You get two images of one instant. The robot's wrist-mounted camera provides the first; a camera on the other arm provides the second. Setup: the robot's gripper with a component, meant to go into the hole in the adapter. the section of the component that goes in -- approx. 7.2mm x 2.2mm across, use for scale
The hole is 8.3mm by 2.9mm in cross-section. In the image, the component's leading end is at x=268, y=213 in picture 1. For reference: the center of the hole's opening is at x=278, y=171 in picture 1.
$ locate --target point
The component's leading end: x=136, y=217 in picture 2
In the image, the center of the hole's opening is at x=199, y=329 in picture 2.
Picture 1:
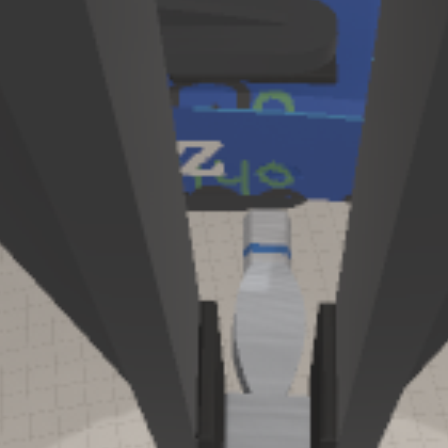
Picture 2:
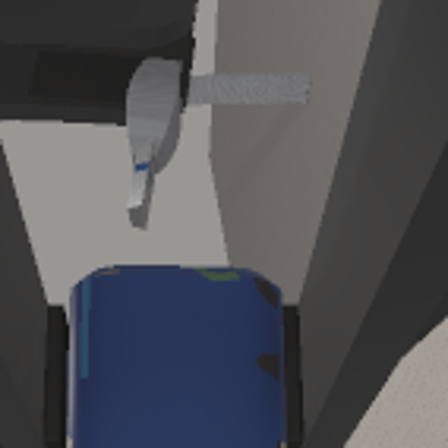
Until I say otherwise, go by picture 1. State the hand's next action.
Swing the component's rear end 4 degrees left and 7 degrees closer to the camera, pivoting on its tip. Twist it 5 degrees counterclockwise, as seen from its rear end. Move the component 0.9 mm right and 8.9 mm farther from the camera. Then push it straight in.
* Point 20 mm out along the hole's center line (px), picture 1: x=269, y=259
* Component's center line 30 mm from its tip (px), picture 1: x=267, y=390
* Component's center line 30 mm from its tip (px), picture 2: x=162, y=69
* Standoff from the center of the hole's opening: 17.8 mm
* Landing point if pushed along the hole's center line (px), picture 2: x=135, y=327
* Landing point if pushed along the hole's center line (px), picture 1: x=276, y=134
